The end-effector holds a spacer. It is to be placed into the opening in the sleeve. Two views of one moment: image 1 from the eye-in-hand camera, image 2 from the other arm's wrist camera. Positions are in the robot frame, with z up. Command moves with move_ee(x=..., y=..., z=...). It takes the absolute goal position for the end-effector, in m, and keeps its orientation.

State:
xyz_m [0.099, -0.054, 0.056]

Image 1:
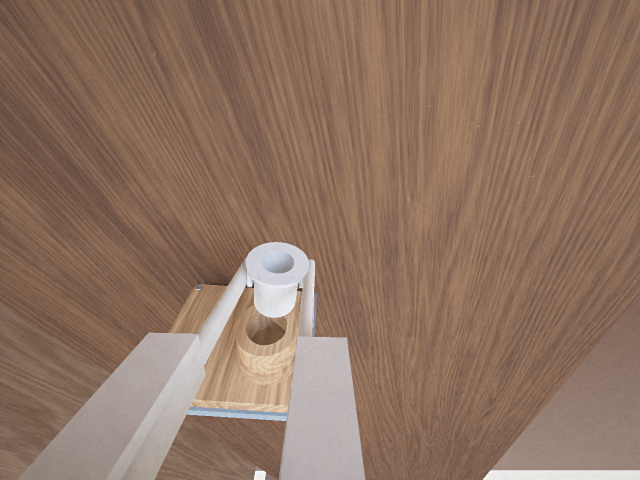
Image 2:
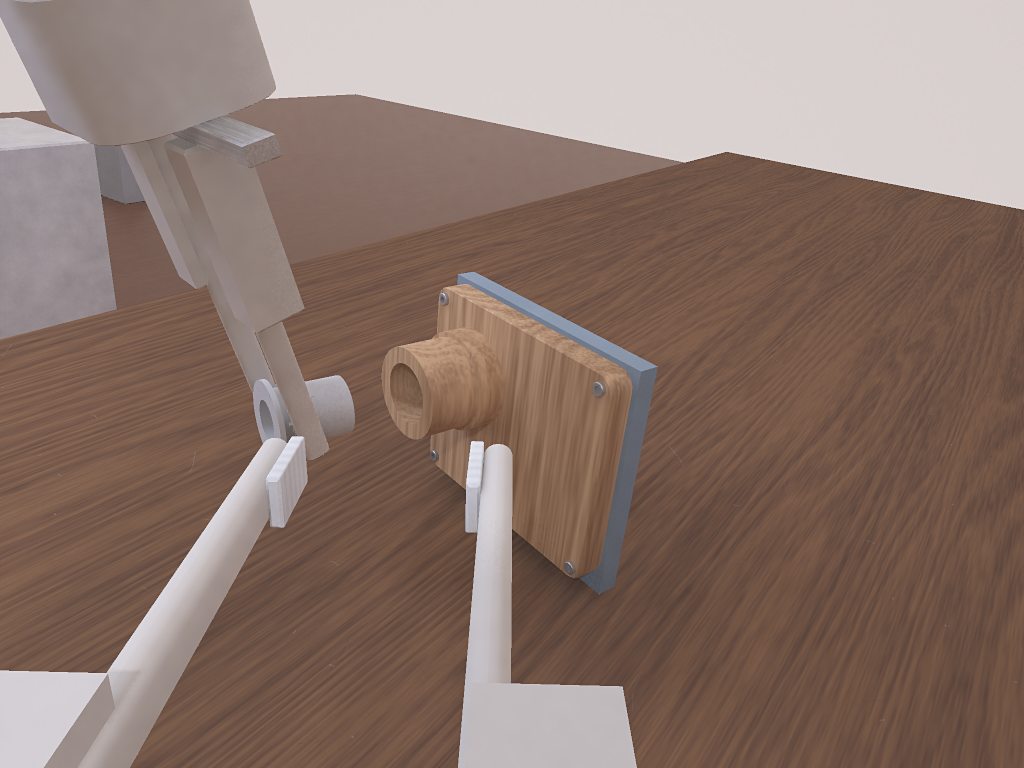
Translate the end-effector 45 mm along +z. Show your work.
Now at [0.099, -0.054, 0.056]
Move by [0.000, 0.000, 0.045]
x: 0.099 + 0.000 = 0.099
y: -0.054 + 0.000 = -0.054
z: 0.056 + 0.045 = 0.101
Final answer: move_ee(x=0.099, y=-0.054, z=0.101)
